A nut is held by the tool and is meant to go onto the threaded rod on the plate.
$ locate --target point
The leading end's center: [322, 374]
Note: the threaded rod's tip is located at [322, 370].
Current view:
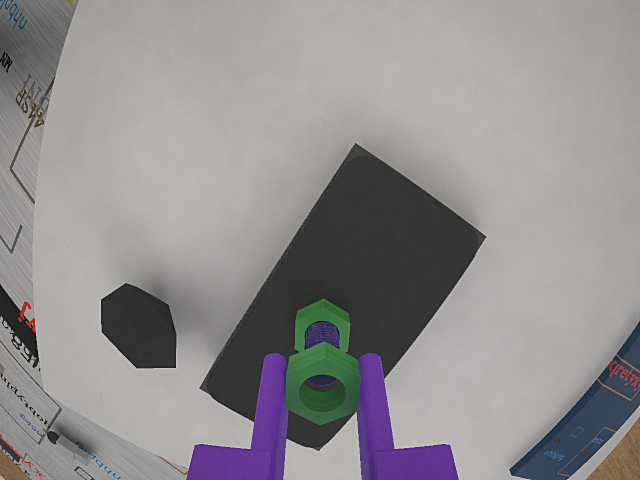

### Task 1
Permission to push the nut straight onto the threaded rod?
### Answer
Yes. It's lined up and straight, so guide it straight on.
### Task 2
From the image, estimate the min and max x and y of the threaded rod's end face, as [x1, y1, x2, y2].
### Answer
[302, 353, 341, 385]
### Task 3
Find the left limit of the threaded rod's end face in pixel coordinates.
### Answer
[302, 369]
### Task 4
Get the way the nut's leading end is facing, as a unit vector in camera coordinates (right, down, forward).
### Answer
[0.00, -0.15, 0.99]
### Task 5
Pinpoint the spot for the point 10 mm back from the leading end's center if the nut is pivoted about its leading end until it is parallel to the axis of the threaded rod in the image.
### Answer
[322, 393]
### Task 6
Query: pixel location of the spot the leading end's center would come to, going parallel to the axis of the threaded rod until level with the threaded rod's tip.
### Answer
[322, 370]
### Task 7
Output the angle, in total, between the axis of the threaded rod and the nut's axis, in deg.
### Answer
0
